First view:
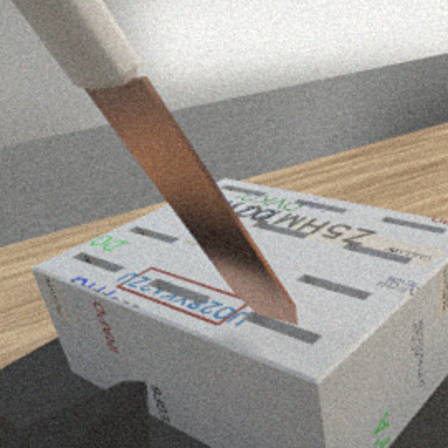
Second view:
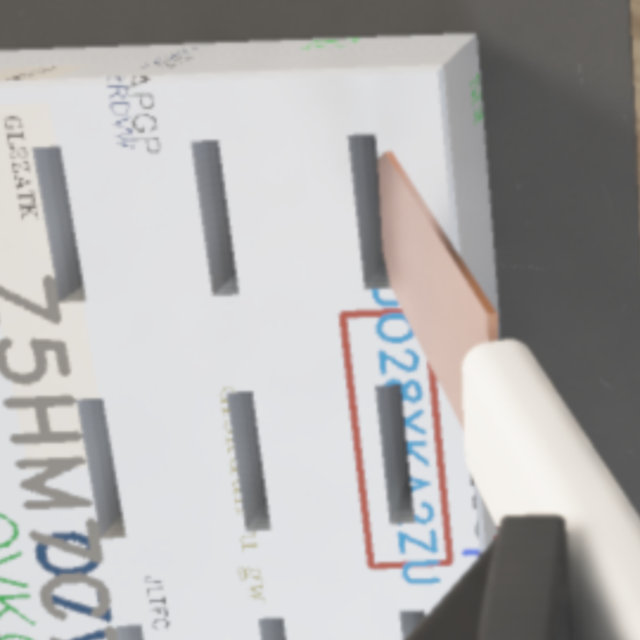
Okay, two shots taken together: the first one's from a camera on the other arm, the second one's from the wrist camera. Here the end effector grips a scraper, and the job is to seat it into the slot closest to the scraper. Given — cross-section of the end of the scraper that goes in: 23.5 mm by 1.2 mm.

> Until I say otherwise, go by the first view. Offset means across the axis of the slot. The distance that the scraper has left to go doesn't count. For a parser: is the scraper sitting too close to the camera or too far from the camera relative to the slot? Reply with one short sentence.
It is too close to the camera.
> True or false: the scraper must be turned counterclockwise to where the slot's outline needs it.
True
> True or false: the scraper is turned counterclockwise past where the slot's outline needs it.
False
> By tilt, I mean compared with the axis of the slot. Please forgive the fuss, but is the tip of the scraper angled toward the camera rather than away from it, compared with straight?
No
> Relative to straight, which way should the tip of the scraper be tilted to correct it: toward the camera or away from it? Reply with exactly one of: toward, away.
toward
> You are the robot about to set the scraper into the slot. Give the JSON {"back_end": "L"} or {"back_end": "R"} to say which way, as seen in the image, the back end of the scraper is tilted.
{"back_end": "L"}
